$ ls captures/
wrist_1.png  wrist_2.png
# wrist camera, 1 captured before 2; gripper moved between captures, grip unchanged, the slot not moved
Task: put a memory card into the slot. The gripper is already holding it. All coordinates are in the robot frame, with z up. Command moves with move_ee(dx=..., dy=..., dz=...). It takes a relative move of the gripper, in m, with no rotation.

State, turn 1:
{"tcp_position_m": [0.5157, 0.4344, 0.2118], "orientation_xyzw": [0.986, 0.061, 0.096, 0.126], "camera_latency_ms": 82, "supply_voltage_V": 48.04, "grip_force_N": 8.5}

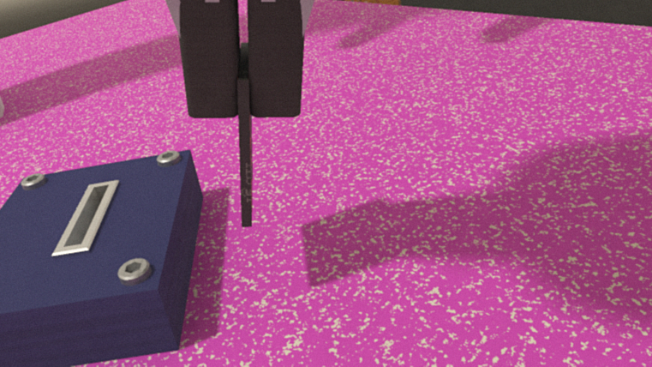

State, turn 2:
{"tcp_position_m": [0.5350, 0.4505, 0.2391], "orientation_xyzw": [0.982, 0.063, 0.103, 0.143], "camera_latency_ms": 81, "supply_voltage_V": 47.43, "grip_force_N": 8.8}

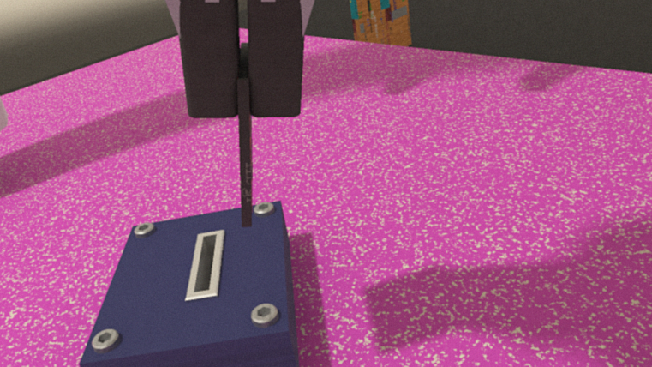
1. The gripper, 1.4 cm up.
move_ee(dx=0.0000, dy=0.0000, dz=0.0140)

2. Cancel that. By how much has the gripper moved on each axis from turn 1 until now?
[0.0193, 0.0161, 0.0273]
